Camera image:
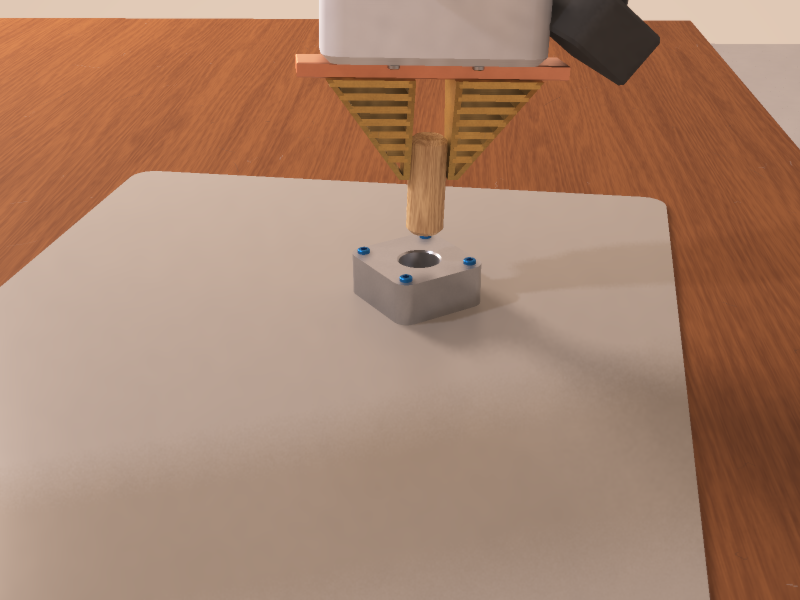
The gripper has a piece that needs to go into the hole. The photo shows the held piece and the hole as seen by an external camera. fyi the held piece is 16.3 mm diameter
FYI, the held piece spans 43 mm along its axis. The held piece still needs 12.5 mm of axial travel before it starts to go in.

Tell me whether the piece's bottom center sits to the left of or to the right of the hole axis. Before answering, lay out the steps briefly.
Bottom at (424, 231), hole at (419, 258)
Gap along the axis ≈ 12.5 mm
Pushed straight in, it lands at (424, 257)
Its miss has a component of 5.1 px to the right
Scale that way ≈ 2.27 px/mm
Offset = 5.1 / 2.27 = 2.2 mm
=> right

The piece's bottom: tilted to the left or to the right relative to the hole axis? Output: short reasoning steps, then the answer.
Bottom at (424, 231)
30 mm back along its center line: (427, 165)
If it were straight, that would be at (424, 165)
The difference has a component of 2.8 px to the right
At about 2.36 px/mm, that's 2.8 / 2.36 = 1.2 mm
Its top leans asin(1.2 / 30) = 2° that way, so its bottom points to the left
=> left

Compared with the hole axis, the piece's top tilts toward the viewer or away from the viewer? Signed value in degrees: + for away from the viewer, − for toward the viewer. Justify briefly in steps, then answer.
Bottom at (424, 231)
30 mm back along its center line: (427, 165)
If it were straight, that would be at (424, 165)
The difference has a component of 0.2 px away from the viewer
At about 0.77 px/mm, that's 0.2 / 0.77 = 0.3 mm
Its top leans asin(0.3 / 30) = 1° that way, so its bottom points toward the viewer
=> 1
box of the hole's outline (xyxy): [398, 250, 439, 267]
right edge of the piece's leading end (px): (438, 231)
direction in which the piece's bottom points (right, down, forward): [-0.03, 0.90, 0.43]
